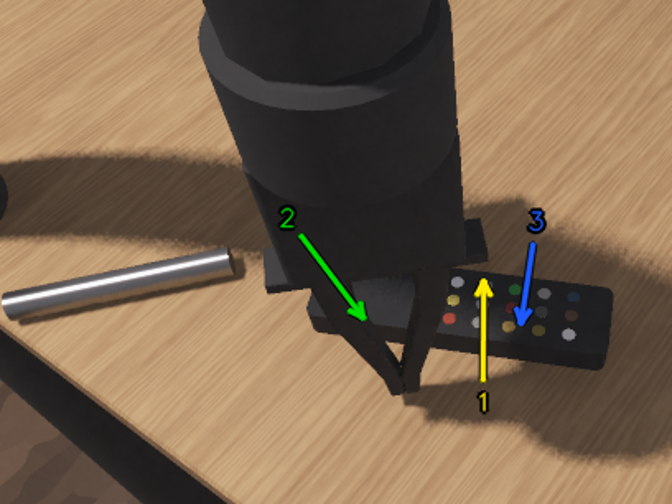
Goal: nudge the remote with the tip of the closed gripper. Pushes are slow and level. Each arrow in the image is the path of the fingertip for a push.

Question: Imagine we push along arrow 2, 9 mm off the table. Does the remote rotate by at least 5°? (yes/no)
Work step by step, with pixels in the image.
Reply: The push goes from [301, 235] to [363, 317].
In the image, it goes mostly down.
The center of mass is at [461, 310].
The push's line passes left of the center of mass.
Pushing down, left of the center of mass, turns it counterclockwise.
Answer: yes
